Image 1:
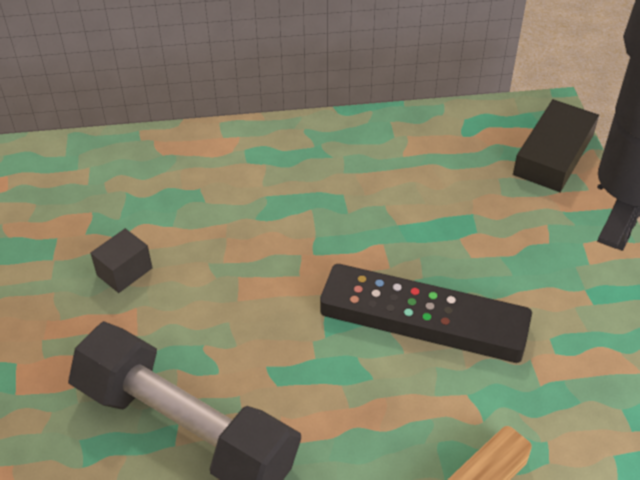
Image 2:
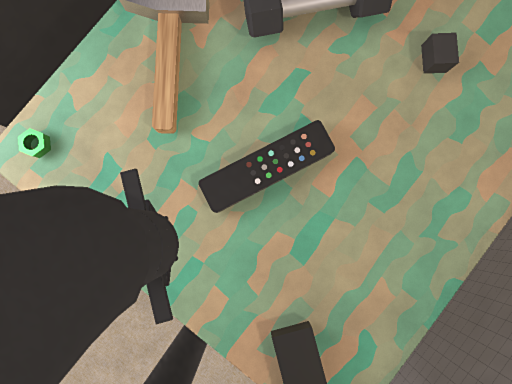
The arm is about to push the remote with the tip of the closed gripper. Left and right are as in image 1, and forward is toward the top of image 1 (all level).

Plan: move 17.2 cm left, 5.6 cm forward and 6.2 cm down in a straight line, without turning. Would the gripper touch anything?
No.
